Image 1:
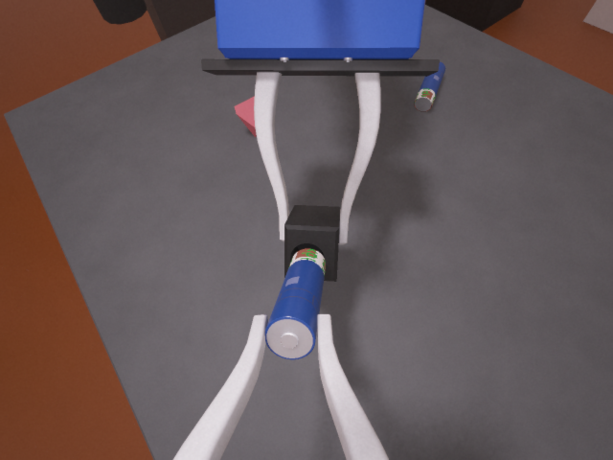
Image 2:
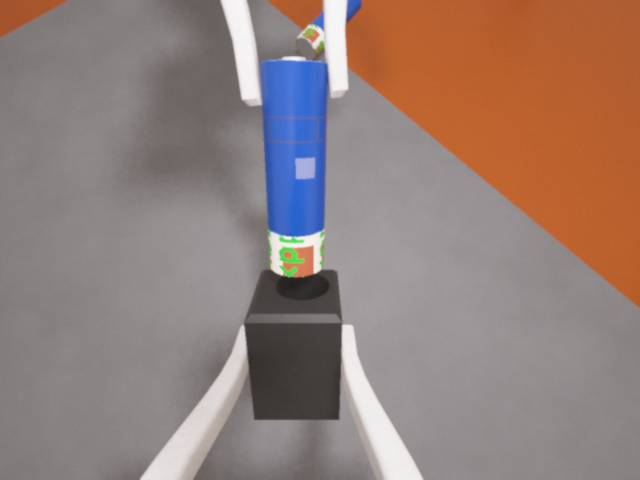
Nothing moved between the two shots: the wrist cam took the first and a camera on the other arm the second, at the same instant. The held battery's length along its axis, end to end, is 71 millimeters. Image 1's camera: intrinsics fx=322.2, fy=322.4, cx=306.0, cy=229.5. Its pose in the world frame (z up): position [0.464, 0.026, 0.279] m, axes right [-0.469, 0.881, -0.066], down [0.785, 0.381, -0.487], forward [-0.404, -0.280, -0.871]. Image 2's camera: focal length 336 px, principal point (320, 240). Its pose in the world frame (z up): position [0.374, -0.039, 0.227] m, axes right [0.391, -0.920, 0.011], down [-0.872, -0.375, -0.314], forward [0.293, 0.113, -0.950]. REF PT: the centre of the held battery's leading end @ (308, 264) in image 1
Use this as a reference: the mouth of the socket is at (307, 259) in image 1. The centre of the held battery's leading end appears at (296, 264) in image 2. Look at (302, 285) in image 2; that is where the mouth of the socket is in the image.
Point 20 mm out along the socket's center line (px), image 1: (303, 273)
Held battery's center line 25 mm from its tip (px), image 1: (303, 284)
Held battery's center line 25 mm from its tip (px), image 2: (296, 202)
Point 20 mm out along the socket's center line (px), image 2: (301, 240)
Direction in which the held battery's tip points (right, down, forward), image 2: [-0.01, 0.92, 0.39]
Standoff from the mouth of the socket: 10.4 mm
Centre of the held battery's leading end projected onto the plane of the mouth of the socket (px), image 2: (297, 287)
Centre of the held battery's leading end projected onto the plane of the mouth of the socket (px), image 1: (310, 257)

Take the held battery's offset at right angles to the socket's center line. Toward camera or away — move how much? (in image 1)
2.0 mm away from the camera.

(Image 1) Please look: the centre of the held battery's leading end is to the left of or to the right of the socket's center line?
Right

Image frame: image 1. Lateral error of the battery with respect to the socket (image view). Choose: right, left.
Right

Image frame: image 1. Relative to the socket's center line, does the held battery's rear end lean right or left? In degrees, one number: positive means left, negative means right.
+1
